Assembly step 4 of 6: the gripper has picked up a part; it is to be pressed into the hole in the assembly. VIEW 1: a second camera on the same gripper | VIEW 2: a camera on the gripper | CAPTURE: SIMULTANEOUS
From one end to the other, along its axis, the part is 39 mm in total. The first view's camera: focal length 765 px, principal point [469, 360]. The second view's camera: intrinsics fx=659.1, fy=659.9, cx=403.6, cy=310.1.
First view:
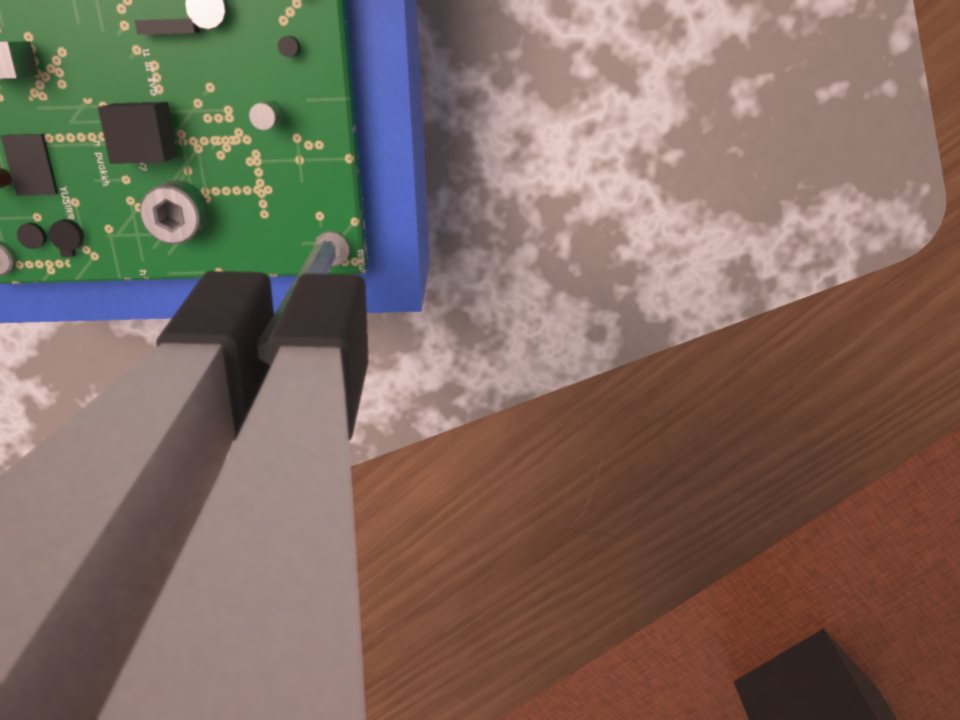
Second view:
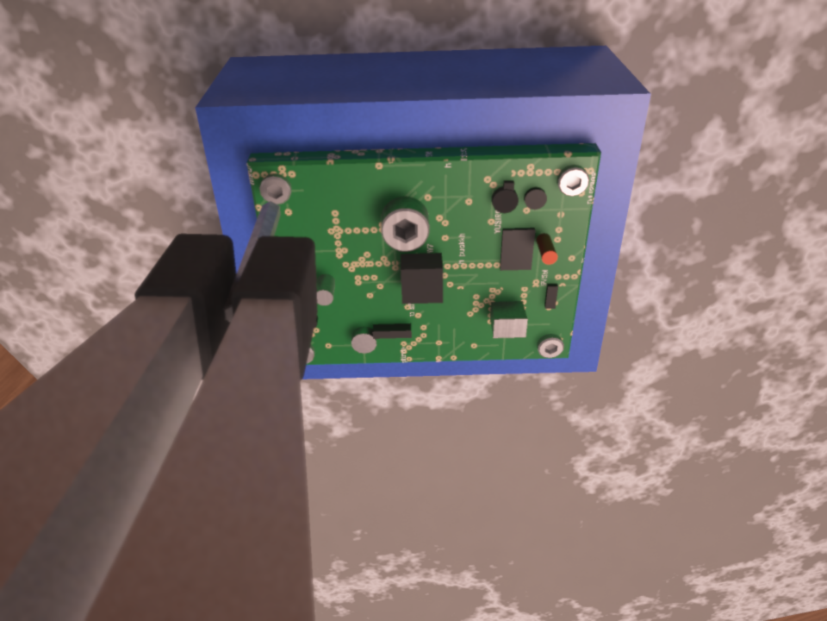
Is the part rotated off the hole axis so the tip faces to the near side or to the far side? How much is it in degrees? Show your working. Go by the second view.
Tip at [271, 209]
10 mm back along its center line: [264, 231]
If it were straight, that would be at [263, 234]
The difference has a component of 3.3 px to the near side
At about 4.52 px/mm, that's 3.3 / 4.52 = 0.7 mm
Its rear end leans asin(0.7 / 10) = 4° that way, so its tip points to the far side
=> far side, 4°
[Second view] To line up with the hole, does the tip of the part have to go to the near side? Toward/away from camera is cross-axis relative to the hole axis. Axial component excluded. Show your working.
The second view: tip at [271, 209], hole at [405, 231]
The first view: tip at [325, 250], hole at [168, 215]
Let g be the gap along the axis, d the offset away from the second view's camera, and s the offset to the right in the second view
s ≈ -27.8 mm
In the second view it looks -4.9 mm out along the axis: 0.5 g + 0.85 d + 0.17 s = -4.9
In the first view it looks -18.0 mm out along the axis: 0.42 g - 0.6 d + 0.69 s = -18.0
Solving: g = 1.4 mm, d = -1.0 mm
=> no
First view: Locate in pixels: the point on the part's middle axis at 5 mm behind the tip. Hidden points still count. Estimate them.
[320, 260]
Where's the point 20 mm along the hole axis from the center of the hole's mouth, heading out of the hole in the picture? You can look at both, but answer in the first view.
[121, 246]
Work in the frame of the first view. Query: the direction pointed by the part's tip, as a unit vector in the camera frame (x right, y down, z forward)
[0.02, -0.47, 0.88]
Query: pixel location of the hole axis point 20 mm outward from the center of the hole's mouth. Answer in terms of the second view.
[406, 285]
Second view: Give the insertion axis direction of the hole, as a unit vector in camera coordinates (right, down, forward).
[-0.01, -0.60, 0.80]
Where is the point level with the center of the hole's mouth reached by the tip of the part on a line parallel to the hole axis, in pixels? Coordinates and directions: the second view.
[272, 206]
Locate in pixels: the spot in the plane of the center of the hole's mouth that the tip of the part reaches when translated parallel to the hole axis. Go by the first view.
[327, 248]
